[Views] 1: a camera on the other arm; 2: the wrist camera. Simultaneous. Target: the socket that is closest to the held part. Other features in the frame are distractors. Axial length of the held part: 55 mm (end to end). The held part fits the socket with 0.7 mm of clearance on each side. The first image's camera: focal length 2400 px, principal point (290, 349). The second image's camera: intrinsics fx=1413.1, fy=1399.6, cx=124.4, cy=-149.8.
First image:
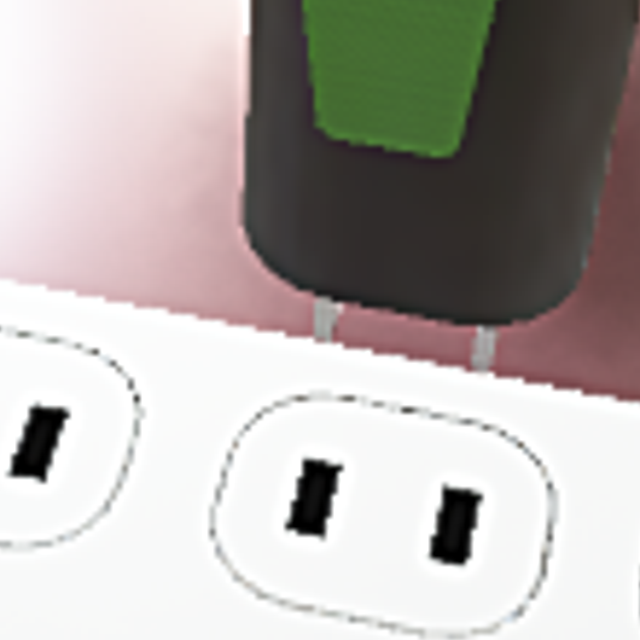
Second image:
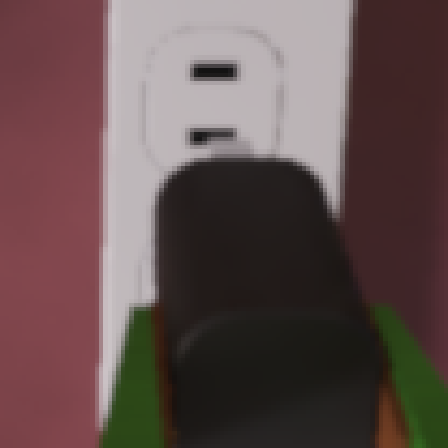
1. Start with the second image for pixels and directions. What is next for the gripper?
It's lined up and straight, so push it straight in.
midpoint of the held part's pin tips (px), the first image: (407, 329)
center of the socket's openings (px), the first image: (384, 511)
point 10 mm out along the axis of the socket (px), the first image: (393, 443)
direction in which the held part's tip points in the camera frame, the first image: [-0.04, 0.62, 0.78]
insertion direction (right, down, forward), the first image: [-0.04, 0.63, 0.78]
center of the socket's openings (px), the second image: (213, 105)
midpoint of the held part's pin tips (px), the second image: (227, 177)
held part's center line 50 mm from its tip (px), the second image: (270, 380)
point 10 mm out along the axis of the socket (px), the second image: (218, 132)
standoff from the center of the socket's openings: 2.5 cm
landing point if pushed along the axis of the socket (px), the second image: (213, 105)
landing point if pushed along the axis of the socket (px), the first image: (384, 511)
